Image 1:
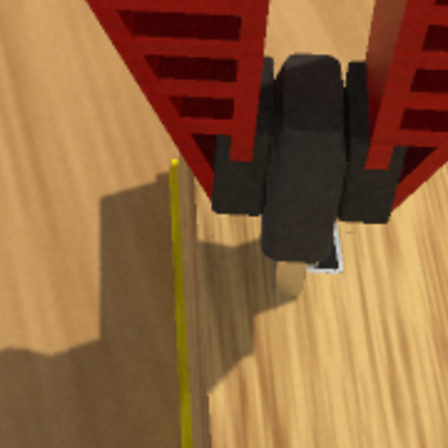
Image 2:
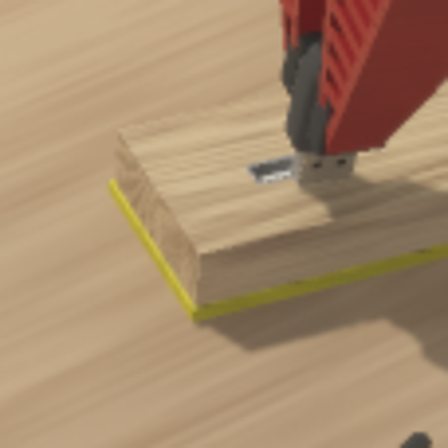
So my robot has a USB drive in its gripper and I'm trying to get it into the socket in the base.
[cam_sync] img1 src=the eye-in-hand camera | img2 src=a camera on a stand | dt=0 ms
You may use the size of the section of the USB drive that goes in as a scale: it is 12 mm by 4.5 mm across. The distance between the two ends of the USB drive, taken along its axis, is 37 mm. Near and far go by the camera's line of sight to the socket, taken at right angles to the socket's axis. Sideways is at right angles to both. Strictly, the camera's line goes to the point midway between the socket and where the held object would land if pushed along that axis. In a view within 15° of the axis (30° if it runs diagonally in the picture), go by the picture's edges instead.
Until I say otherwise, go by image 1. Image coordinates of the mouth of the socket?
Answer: [317, 236]
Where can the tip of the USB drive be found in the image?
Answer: [287, 262]
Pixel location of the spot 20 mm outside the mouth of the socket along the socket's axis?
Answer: [348, 147]
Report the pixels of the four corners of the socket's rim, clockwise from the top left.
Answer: [296, 203], [329, 206], [339, 270], [304, 267]
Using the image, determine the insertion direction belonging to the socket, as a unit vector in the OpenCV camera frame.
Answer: [-0.08, 0.67, 0.74]
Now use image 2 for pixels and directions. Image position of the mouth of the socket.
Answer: [282, 168]
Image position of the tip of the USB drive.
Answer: [320, 175]
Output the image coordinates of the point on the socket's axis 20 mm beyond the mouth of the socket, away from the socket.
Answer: [289, 93]
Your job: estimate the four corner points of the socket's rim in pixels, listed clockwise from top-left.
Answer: [248, 167], [304, 153], [315, 169], [259, 182]
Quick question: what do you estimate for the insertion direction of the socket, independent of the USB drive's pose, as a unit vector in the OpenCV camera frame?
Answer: [0.01, 0.75, 0.66]
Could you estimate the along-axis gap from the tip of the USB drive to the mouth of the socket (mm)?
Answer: 1 mm
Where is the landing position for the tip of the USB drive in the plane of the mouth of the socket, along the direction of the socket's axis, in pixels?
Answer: [320, 177]
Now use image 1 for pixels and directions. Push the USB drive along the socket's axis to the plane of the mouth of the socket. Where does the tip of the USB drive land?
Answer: [286, 265]
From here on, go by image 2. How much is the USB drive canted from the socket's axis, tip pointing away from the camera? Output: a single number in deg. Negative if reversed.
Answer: 5
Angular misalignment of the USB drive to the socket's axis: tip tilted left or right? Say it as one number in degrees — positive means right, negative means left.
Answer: -5
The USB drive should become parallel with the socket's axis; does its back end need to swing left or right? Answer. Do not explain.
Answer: left
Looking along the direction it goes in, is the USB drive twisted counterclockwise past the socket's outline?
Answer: No.
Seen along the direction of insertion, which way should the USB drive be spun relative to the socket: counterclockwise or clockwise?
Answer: It should be spun counterclockwise.
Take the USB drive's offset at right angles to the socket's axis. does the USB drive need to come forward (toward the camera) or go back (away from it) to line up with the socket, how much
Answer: back, 2 mm
